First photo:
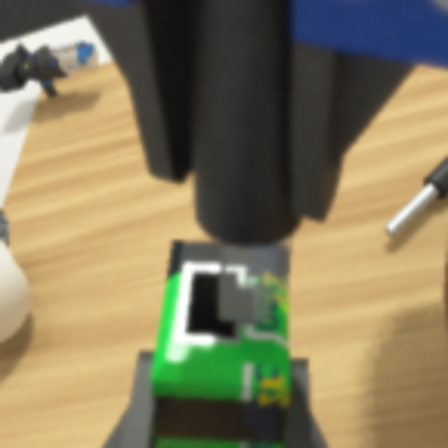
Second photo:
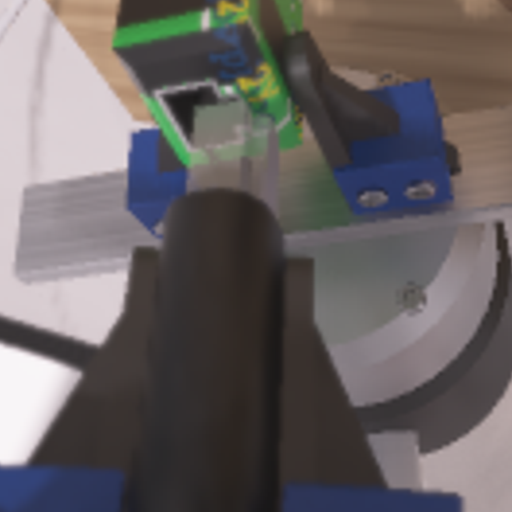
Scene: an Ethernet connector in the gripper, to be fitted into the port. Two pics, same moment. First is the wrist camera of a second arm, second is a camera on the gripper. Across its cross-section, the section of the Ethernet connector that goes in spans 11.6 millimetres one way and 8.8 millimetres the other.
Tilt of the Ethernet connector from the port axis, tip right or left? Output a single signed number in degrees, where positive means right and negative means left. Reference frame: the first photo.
0

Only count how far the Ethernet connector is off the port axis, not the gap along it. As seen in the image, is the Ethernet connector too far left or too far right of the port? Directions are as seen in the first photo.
Too far right

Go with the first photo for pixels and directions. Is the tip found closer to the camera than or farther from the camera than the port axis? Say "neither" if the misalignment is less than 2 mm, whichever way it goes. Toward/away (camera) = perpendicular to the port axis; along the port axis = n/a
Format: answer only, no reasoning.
neither

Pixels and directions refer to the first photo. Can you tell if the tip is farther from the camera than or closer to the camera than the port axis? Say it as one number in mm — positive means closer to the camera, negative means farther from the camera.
0.3
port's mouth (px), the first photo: [212, 302]
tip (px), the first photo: [246, 289]
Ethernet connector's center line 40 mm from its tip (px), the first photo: [255, 11]
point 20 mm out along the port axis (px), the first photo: [211, 195]
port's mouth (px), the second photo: [201, 117]
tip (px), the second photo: [234, 131]
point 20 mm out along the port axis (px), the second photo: [190, 247]
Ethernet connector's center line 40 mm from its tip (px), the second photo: [209, 431]
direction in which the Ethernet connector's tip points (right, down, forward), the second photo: [0.05, -0.74, 0.67]
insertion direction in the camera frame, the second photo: [0.03, -0.77, 0.63]
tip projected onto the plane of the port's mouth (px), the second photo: [235, 112]
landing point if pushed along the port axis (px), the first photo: [246, 305]

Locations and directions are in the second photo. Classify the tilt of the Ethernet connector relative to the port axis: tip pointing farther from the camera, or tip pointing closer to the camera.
farther

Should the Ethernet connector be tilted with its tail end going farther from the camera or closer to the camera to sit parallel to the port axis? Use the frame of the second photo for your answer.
farther
